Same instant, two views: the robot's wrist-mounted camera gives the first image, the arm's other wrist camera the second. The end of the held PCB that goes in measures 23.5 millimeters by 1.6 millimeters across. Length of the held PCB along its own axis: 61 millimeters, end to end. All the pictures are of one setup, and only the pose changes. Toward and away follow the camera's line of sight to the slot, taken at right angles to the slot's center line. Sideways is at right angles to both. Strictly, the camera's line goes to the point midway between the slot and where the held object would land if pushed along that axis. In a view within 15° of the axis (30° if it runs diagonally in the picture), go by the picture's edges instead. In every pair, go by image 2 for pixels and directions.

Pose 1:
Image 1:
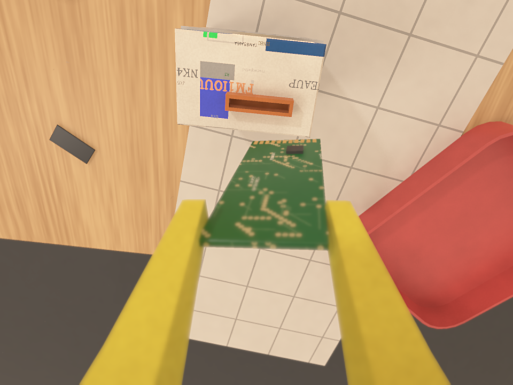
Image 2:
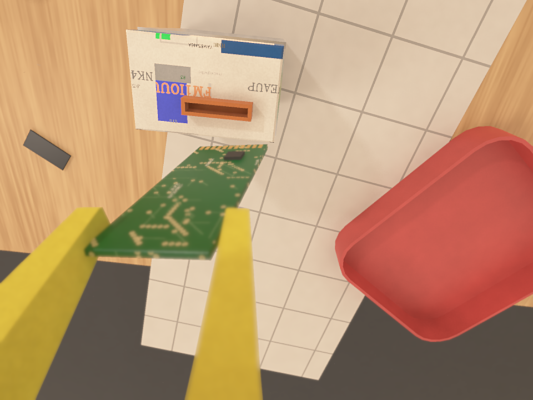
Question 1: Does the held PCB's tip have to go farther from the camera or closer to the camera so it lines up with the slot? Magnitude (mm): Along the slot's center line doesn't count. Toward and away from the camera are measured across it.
Closer, 0.2 mm
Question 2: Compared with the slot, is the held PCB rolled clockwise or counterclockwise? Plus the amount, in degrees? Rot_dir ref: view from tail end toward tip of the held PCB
Counterclockwise, 10 deg

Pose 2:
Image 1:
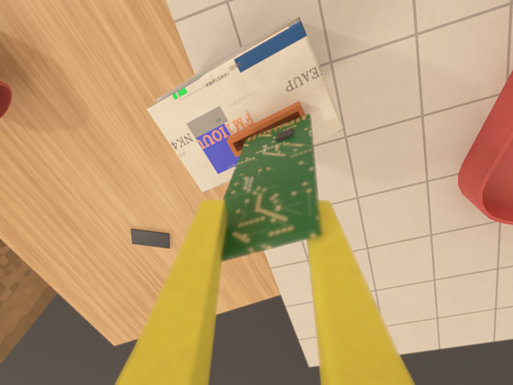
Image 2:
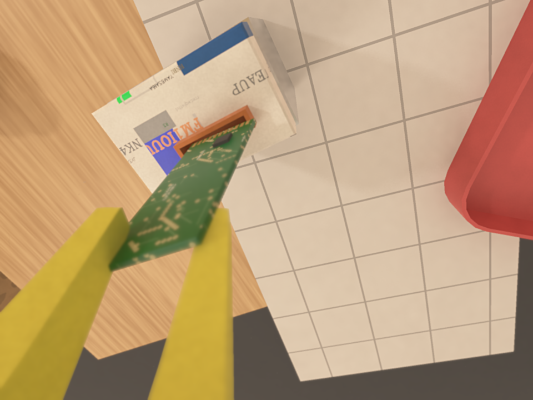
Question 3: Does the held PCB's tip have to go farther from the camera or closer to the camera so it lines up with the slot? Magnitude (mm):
Farther, 3.6 mm
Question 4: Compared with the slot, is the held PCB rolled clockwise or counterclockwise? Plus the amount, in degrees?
Clockwise, 3 deg

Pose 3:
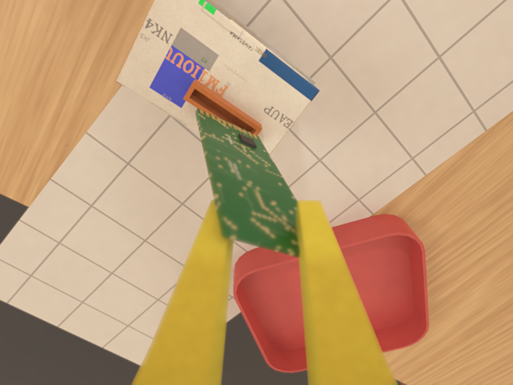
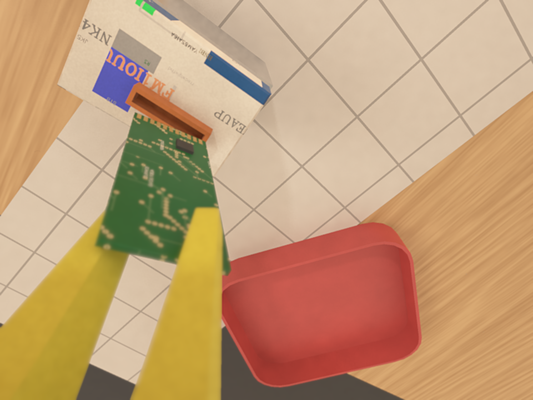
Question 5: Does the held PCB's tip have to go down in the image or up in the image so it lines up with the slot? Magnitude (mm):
Up, 1.8 mm
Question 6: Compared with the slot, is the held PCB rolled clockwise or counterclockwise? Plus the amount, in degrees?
Counterclockwise, 6 deg

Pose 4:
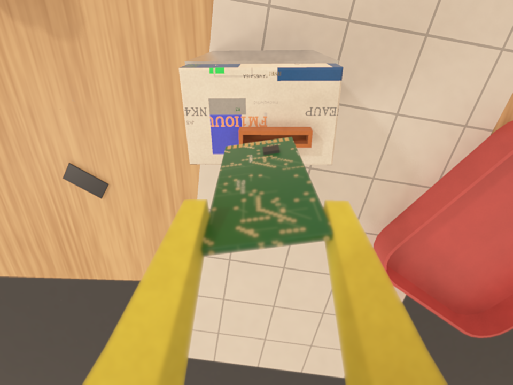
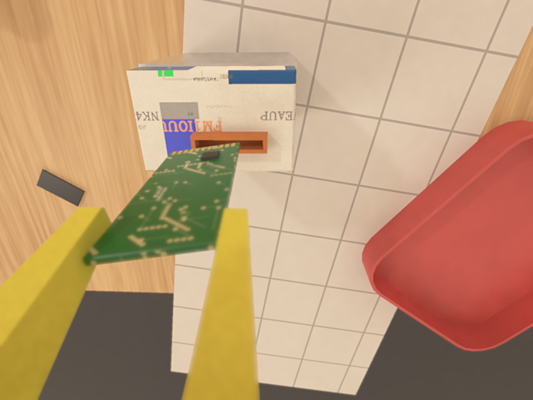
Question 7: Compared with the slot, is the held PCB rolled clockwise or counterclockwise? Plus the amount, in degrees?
Counterclockwise, 8 deg

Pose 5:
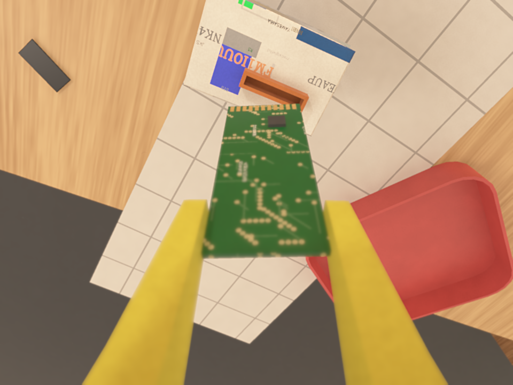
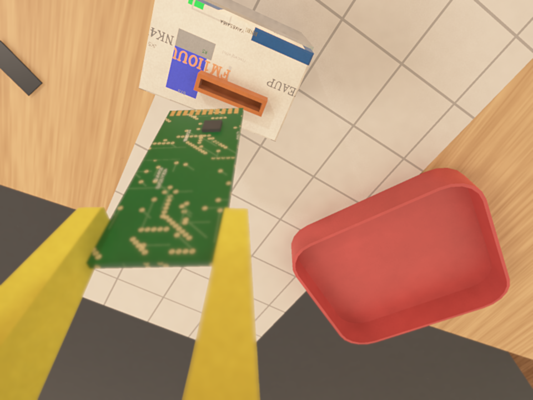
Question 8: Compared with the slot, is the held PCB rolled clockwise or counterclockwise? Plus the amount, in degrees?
Counterclockwise, 24 deg

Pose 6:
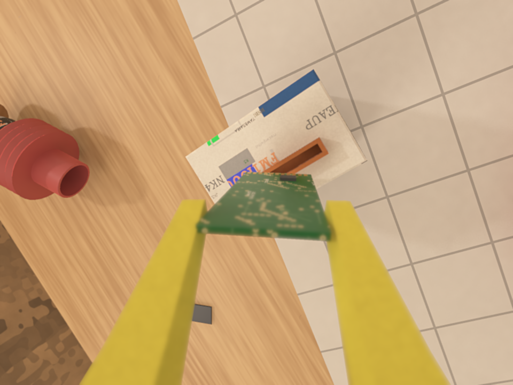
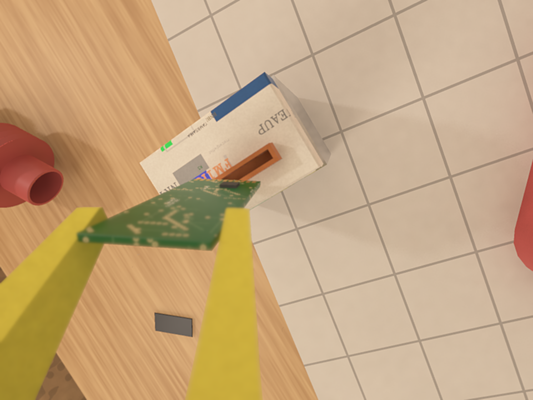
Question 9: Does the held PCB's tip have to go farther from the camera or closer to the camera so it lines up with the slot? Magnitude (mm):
Closer, 4.5 mm
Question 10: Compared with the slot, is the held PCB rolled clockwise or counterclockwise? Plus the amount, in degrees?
Clockwise, 34 deg
